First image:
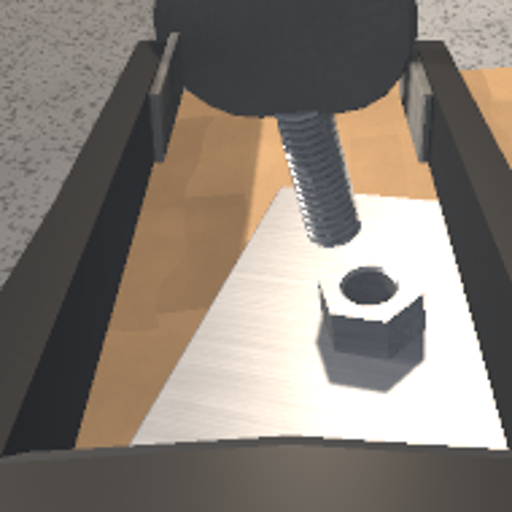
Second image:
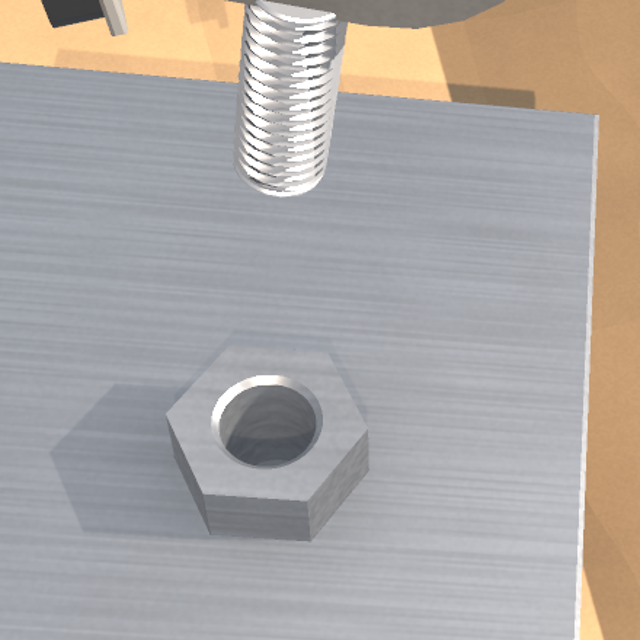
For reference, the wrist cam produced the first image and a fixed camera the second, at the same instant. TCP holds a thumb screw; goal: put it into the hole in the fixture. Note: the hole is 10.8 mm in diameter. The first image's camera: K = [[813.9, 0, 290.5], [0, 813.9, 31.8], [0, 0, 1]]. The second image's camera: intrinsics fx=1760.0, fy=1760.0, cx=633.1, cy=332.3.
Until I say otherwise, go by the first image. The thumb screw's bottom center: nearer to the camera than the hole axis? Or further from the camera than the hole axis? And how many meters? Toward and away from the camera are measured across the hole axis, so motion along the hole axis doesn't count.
0.0157 m nearer
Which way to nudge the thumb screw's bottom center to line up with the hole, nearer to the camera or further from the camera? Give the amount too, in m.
0.0157 m further
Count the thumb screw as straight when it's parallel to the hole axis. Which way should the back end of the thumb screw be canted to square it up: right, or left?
It should be canted right.
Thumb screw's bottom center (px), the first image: (335, 231)
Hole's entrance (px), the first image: (369, 285)
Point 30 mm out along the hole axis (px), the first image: (358, 159)
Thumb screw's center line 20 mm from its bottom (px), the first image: (309, 134)
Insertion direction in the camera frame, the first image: [0.11, 0.92, 0.37]
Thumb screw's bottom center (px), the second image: (279, 163)
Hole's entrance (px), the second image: (267, 421)
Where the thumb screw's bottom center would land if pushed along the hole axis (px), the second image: (290, 300)
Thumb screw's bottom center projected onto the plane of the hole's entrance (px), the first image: (346, 342)
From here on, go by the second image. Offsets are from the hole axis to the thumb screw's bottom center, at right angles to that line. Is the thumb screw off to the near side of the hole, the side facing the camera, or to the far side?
far
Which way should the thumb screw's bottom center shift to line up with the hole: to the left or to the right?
Left
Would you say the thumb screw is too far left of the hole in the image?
No
